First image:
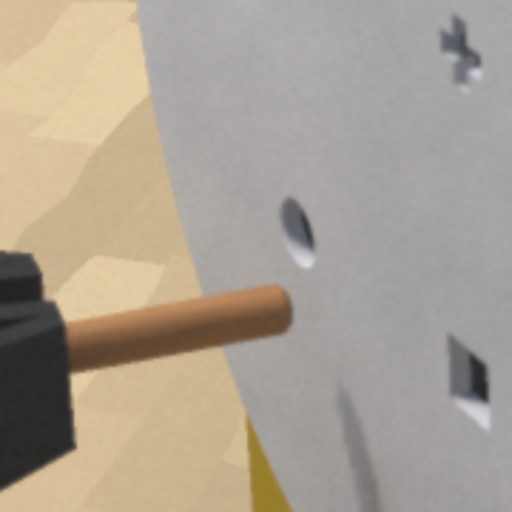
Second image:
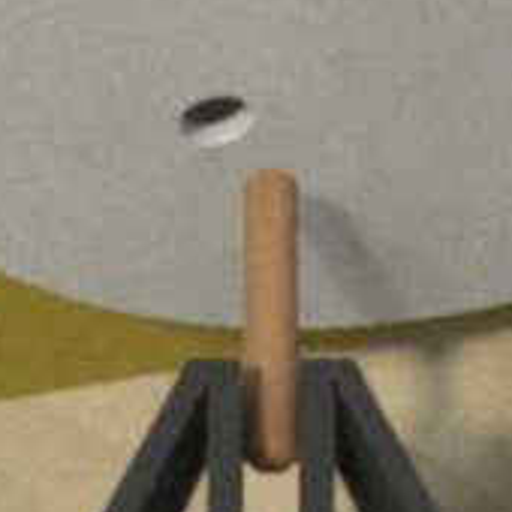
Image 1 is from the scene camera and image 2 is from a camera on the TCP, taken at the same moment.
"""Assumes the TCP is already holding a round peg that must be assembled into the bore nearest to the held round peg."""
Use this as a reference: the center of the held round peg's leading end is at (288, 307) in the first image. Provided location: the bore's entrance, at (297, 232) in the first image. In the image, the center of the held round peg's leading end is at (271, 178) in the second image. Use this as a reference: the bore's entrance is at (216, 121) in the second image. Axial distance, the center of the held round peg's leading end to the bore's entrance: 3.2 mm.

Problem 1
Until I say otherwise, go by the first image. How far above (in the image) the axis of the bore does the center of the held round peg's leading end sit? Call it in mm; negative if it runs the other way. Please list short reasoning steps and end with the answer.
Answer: Tip at (288, 307), bore at (297, 232)
Gap along the axis ≈ 3.2 mm
Pushed straight in, it lands at (321, 297)
Its miss has a component of 68.9 px down in the image
Scale that way ≈ 11.59 px/mm
Offset = 68.9 / 11.59 = 5.9 mm
Final answer: -5.9

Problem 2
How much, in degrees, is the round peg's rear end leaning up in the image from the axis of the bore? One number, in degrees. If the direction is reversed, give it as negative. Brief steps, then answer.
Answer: Tip at (288, 307)
10 mm back along its center line: (176, 328)
If it were straight, that would be at (184, 340)
The difference has a component of 13.6 px up in the image
At about 11.79 px/mm, that's 13.6 / 11.79 = 1.2 mm
Its rear end leans asin(1.2 / 10) = 7° that way, so its tip points down in the image
Final answer: +7

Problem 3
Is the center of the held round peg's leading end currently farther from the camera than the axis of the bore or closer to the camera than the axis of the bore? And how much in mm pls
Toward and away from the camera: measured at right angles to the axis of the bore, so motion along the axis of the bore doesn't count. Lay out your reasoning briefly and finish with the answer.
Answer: The first image: tip at (288, 307), bore at (297, 232)
The second image: tip at (271, 178), bore at (216, 121)
Let g be the gap along the axis, d the offset away from the first image's camera, and s the offset downward in the first image
s ≈ 5.9 mm
In the first image it looks 2.6 mm out along the axis: 0.92 g + 0.39 d = 2.6
In the second image it looks 3.5 mm across the axis (right is positive): -0.89 d + 0.45 s = 3.5
Solving: g = 3.2 mm, d = -0.9 mm
Final answer: 0.9 mm closer

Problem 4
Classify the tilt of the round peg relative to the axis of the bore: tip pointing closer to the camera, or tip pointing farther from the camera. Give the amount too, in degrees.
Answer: 9 deg closer

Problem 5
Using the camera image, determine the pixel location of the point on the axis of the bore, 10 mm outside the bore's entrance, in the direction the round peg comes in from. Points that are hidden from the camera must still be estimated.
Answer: (194, 263)

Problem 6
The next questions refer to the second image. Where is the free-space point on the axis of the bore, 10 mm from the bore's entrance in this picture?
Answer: (238, 223)

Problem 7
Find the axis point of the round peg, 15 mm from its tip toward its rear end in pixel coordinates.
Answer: (271, 334)

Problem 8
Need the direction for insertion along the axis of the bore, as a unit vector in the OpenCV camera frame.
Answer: [-0.19, -0.89, 0.41]

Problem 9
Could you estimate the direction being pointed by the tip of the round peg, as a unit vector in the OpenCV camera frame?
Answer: [0.00, -0.90, 0.43]

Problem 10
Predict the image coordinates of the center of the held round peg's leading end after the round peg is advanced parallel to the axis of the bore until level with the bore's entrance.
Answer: (263, 146)

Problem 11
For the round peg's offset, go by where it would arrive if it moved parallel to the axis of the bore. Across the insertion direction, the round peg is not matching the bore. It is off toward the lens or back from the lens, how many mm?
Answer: Back from the lens, 5.0 mm.

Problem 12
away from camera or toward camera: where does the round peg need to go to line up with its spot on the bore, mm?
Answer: toward camera, 5.0 mm
